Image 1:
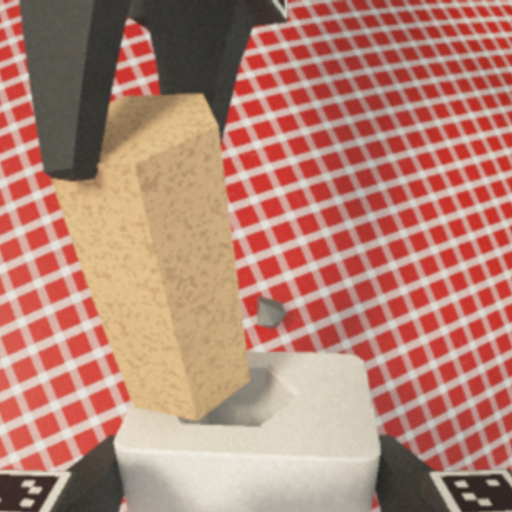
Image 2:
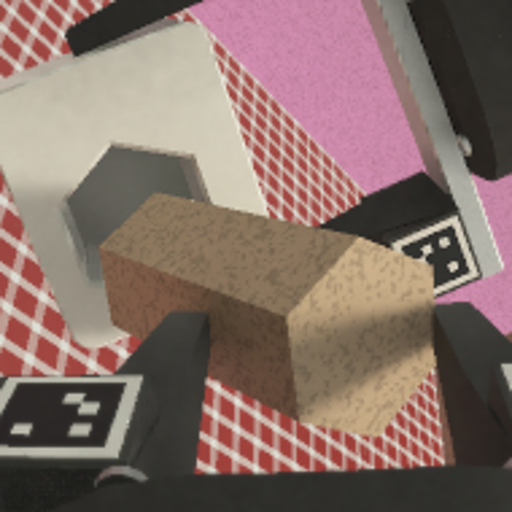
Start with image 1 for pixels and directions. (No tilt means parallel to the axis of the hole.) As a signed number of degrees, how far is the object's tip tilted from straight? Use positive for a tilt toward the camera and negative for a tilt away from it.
-20°
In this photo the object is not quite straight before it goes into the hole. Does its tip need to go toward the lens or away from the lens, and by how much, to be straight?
Toward the lens, 20°
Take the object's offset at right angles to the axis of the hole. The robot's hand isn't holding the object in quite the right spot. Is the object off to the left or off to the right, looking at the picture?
It's off to the left.
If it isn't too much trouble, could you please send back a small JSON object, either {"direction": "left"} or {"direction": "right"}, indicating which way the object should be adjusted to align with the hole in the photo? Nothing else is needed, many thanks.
{"direction": "right"}
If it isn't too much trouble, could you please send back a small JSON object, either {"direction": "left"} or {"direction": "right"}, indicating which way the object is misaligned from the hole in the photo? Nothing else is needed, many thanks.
{"direction": "left"}
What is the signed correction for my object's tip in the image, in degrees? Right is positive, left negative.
-6°
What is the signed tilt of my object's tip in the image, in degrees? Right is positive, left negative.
6°
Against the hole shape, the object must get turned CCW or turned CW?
CCW
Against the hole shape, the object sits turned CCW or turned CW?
CW
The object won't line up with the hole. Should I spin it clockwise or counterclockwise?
Spin it 13° counterclockwise.
